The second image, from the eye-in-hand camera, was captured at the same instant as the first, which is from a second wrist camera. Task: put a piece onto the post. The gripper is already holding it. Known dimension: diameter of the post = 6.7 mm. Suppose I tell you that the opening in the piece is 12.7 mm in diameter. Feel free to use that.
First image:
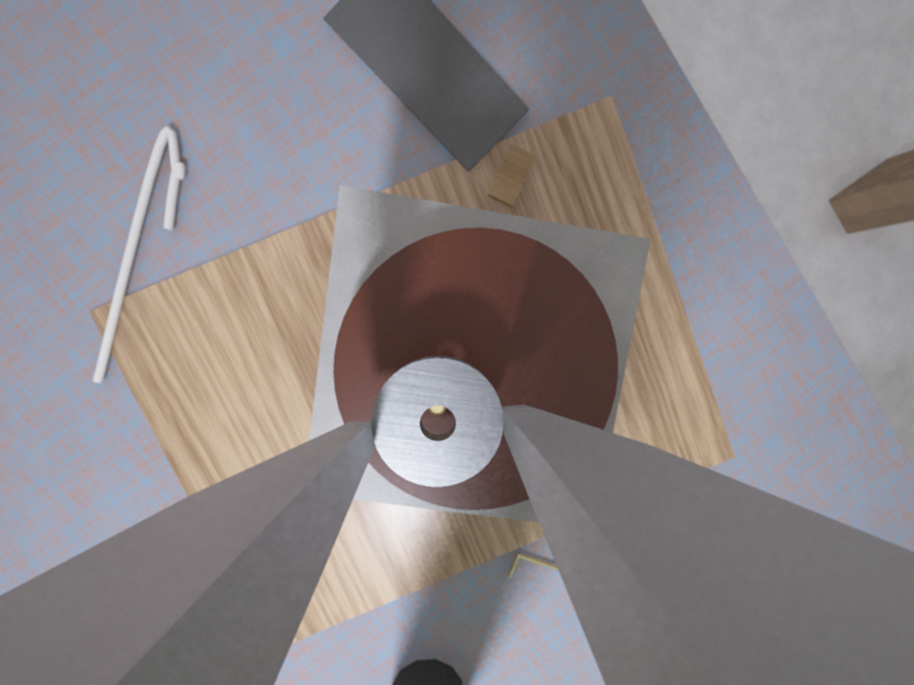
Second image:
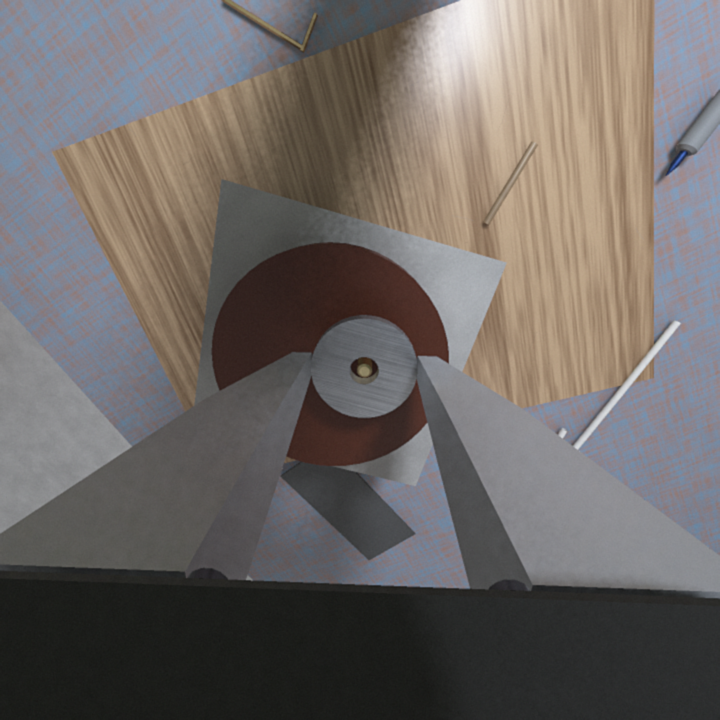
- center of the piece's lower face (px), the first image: [438, 417]
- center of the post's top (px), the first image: [436, 406]
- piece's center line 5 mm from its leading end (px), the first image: [438, 421]
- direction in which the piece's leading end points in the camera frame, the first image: [-0.05, -0.10, 0.99]
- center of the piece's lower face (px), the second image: [364, 365]
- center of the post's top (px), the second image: [364, 371]
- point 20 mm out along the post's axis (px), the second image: [364, 390]
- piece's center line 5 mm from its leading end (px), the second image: [364, 369]
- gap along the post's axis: 0.1 cm
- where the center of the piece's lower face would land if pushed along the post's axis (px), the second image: [364, 363]
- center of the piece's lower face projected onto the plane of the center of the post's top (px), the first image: [438, 416]

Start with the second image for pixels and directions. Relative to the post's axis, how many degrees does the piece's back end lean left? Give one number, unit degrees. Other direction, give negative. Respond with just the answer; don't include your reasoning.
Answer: 0

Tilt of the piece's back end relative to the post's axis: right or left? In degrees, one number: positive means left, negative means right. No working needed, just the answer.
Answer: 0

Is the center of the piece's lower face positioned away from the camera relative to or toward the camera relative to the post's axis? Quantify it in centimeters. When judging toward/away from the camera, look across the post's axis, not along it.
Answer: 0.4 cm toward

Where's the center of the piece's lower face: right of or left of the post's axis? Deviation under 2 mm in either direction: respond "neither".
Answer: neither
